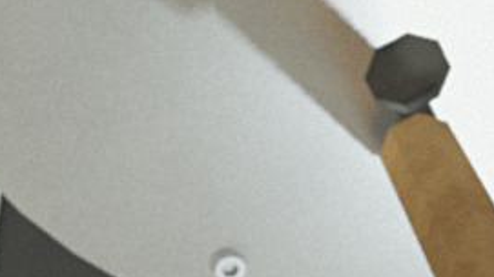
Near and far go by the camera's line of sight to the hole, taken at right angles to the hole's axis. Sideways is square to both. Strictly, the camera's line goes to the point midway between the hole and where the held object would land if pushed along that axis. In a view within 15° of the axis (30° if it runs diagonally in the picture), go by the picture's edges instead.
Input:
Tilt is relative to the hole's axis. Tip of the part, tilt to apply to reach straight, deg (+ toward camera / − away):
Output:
1.9°

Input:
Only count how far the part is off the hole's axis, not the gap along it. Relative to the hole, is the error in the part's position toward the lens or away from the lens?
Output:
Away from the lens

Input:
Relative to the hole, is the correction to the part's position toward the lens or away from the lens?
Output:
Toward the lens

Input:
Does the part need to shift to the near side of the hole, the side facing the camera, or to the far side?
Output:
near
